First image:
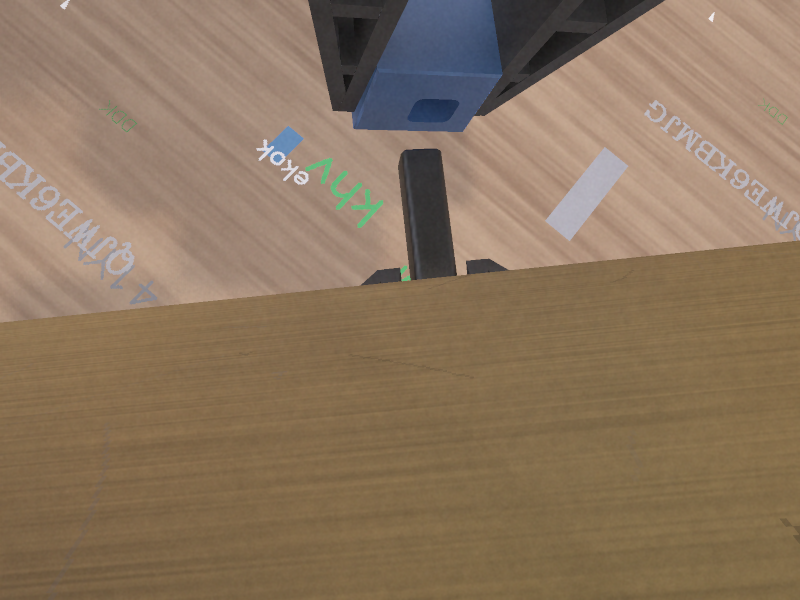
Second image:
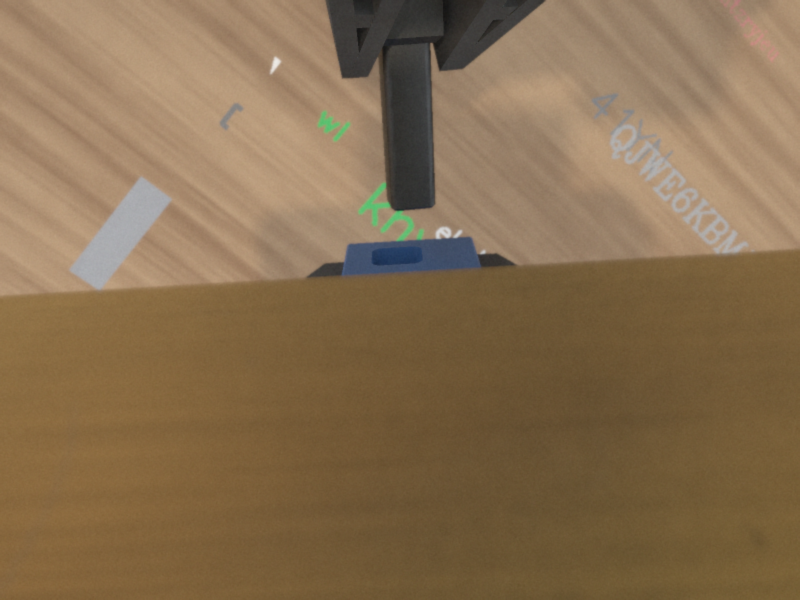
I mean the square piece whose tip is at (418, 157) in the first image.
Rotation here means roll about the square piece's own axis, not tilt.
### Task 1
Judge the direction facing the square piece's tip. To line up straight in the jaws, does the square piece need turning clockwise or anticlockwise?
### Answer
clockwise

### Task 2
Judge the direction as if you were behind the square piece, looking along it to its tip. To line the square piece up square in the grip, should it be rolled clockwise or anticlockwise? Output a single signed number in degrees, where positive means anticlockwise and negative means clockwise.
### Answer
11

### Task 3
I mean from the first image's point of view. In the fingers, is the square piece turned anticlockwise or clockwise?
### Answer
clockwise

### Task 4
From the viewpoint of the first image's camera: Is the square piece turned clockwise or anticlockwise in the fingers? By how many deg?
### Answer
11° clockwise
